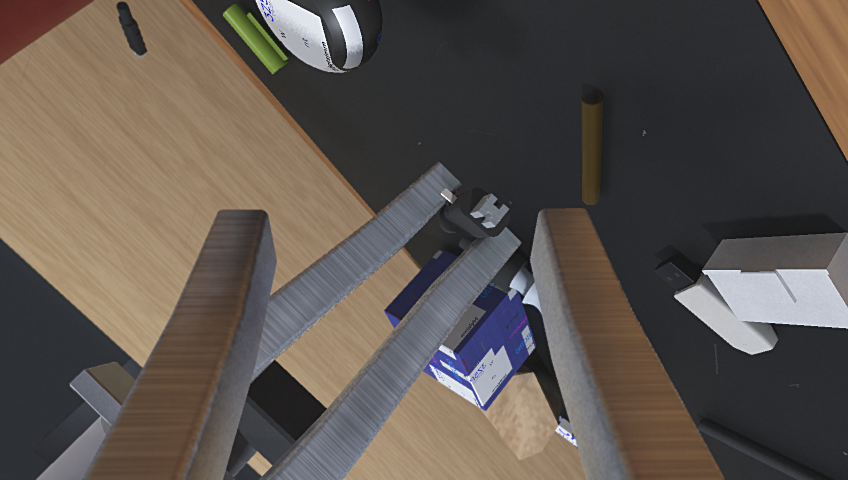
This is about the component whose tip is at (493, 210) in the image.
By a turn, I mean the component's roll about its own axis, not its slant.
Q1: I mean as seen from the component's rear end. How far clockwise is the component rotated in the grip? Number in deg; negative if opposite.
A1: 5

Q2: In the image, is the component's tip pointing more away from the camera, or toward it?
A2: Toward
